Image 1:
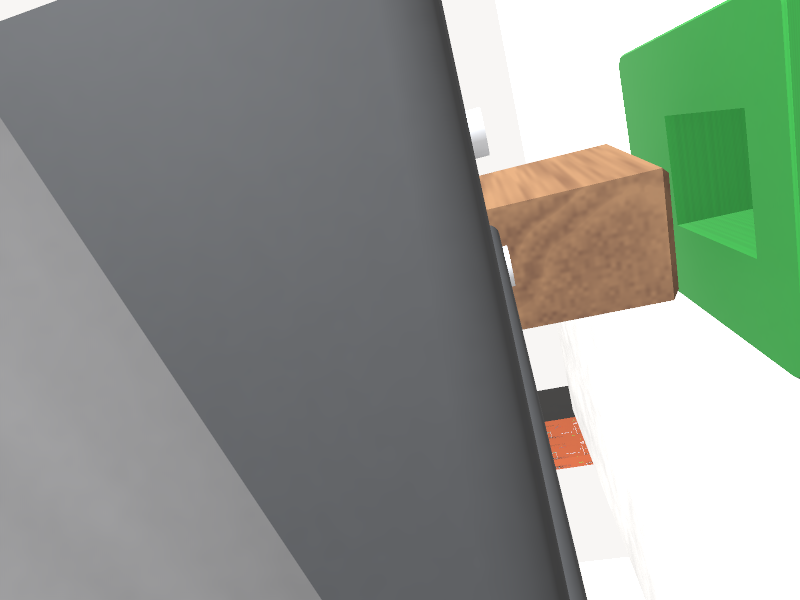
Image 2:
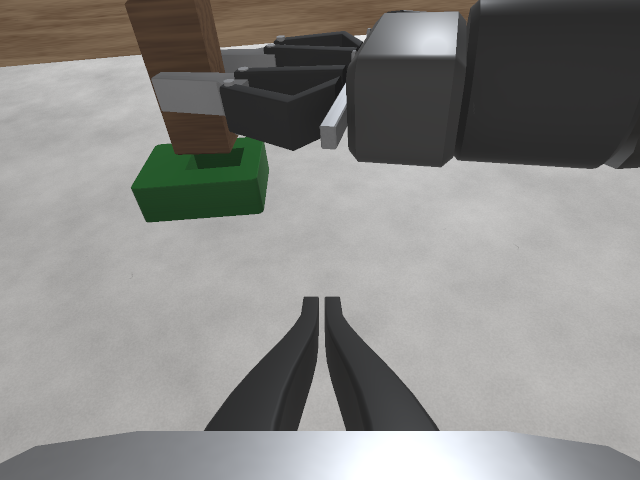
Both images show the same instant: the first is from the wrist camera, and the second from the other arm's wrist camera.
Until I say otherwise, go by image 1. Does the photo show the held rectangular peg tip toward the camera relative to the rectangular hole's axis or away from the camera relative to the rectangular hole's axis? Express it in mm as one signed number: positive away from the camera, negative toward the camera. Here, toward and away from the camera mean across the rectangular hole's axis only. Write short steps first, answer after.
Image 1: leading end at (643, 211), rectangular hole at (704, 177)
Image 2: leading end at (208, 145), rectangular hole at (215, 158)
Let g be the gap along the axis, d the offset away from image 1's camera, and s the offset downward in image 1
s ≈ 3.4 mm
In image 1 it looks 10.1 mm out along the axis: 0.94 g + 0.35 d - 0.01 s = 10.1
In image 2 it looks -2.0 mm across the axis (right is positive): -0.99 d - 0.11 s = -2.0
Solving: g = 10.2 mm, d = 1.6 mm
So: 1.6
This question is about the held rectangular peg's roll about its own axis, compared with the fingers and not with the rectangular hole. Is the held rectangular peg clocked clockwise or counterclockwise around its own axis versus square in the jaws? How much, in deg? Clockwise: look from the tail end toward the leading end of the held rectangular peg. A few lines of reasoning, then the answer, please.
Across its leading end, its midline runs from (637, 159) to (648, 260)
Square in the fingers, that would run from (641, 161) to (645, 256)
So it's rolled about 11° counterclockwise
So: Counterclockwise, 11 degrees
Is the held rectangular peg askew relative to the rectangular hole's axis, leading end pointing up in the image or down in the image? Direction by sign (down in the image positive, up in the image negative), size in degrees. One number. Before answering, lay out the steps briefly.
Leading end at (643, 211)
20 mm back along its center line: (530, 237)
If it were straight, that would be at (530, 237)
The difference has a component of 0.0 px up in the image
At about 5.41 px/mm, that's 0.0 / 5.41 = 0.0 mm
Its tail end leans asin(0.0 / 20) = 0° that way
So: 0
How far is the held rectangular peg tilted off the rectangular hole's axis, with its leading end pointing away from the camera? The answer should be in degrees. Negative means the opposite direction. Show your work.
If it were straight, the held rectangular peg would be seen about 75° from end-on
It's seen about 75° from end-on
Its tail end leans 75 - 75 = 0°
So: 0
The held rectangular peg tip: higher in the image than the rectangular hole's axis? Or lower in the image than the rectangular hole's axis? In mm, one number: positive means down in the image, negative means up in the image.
3.4
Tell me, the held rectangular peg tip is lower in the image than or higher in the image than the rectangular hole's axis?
Lower
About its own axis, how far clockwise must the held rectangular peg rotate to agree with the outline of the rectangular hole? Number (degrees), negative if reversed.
-6
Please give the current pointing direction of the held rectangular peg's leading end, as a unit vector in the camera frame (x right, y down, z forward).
[0.96, -0.21, -0.18]
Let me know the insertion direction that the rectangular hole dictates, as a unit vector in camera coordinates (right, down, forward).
[0.96, -0.21, -0.19]
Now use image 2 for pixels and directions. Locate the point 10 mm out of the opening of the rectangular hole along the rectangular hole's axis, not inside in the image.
(211, 143)
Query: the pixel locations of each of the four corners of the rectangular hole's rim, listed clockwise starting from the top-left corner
(192, 151), (244, 147), (240, 165), (184, 170)
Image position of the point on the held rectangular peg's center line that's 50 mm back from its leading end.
(182, 53)
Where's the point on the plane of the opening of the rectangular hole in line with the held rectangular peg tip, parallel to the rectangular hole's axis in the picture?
(212, 161)
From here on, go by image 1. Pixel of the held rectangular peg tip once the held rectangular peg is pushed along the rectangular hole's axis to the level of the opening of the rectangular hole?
(704, 197)
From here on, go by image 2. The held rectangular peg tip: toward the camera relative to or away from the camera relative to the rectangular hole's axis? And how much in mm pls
Toward, 3.2 mm
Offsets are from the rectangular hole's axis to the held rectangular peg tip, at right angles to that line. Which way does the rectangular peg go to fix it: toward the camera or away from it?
Away from the camera, 3.2 mm.
